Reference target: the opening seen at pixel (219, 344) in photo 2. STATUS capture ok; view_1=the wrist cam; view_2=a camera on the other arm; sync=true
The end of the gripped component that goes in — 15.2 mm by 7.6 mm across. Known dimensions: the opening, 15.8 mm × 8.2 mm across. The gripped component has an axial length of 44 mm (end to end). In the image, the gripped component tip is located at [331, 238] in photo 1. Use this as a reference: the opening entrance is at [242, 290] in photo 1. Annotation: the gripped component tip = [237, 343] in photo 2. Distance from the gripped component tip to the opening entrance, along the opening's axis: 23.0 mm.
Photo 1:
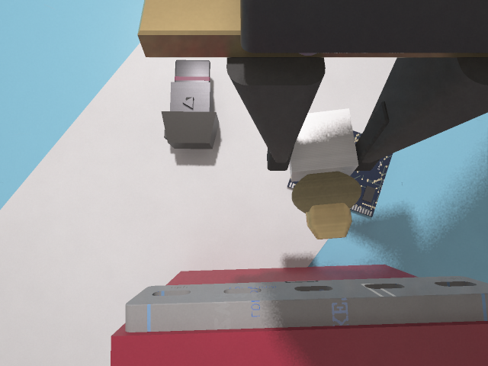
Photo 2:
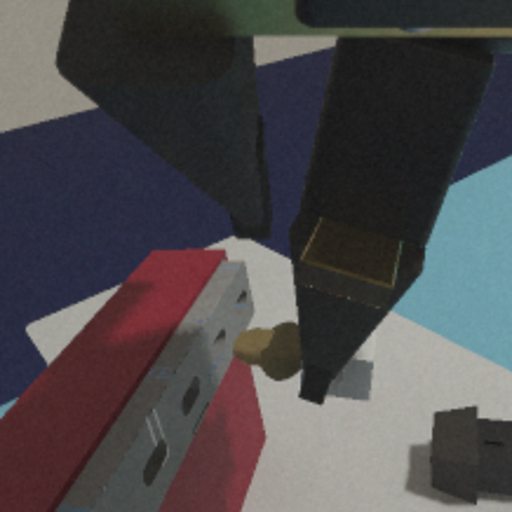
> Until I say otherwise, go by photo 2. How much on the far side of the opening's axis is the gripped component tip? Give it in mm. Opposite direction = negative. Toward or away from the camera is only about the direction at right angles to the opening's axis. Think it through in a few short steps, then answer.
Photo 2: tip at [237, 343], opening at [219, 344]
Photo 1: tip at [331, 238], opening at [242, 290]
Let g be the gap along the axis, d the offset away from photo 2's camera, and s the offset downward in photo 2
s ≈ -0.5 mm
In photo 2 it looks 5.8 mm out along the axis: 0.93 g + 0.38 d = 5.8
In photo 1 it looks 31.2 mm across the axis (right is positive): -0.77 d + 0.63 s = 31.2
Solving: g = 23.0 mm, d = -40.9 mm
Answer: -40.9
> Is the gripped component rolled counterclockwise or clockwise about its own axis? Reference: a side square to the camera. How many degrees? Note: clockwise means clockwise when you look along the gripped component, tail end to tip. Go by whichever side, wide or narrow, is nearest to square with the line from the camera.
Counterclockwise, 33°
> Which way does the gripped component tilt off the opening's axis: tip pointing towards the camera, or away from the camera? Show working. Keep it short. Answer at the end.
If it were straight, the gripped component would be seen about 69° from end-on
It's seen about 77° from end-on
Its tail end leans 77 - 69 = 8° away from the camera, so its tip points towards the camera
Answer: Towards
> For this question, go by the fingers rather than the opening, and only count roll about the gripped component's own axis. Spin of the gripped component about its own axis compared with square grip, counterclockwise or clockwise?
Clockwise
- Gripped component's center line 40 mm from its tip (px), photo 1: [316, 130]
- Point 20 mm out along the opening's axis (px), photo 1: [241, 242]
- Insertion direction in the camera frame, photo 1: [0.03, 1.00, -0.09]
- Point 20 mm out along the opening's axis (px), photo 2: [266, 346]
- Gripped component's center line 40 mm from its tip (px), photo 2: [360, 359]
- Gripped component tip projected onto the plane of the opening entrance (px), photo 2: [172, 341]
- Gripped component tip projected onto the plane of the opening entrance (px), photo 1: [335, 306]
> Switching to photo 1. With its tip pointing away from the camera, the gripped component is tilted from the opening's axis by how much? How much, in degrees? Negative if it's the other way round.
-8
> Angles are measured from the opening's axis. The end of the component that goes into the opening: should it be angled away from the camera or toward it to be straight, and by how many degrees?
Away from the camera, 8°
